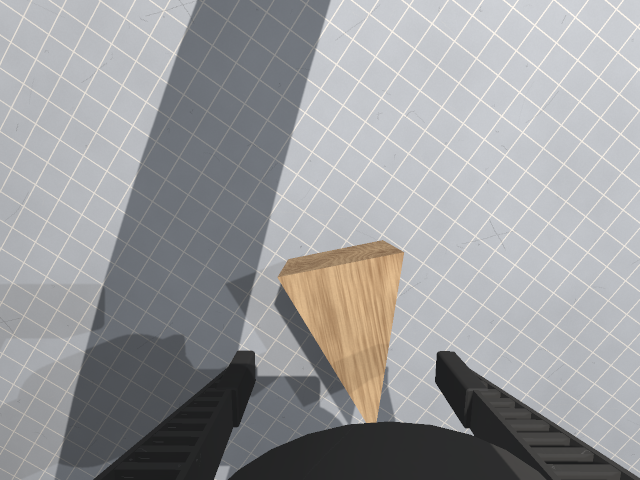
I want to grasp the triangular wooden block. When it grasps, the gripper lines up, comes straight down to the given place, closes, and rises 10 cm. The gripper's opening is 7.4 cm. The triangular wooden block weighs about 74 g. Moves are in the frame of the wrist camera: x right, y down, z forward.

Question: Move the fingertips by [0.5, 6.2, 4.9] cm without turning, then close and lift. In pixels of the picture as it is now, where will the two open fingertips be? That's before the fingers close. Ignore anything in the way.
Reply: [283, 430] and [407, 431]

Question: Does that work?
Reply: No.

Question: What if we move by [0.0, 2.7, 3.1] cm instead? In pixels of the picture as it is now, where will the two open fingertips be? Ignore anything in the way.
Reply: [269, 390] and [410, 390]
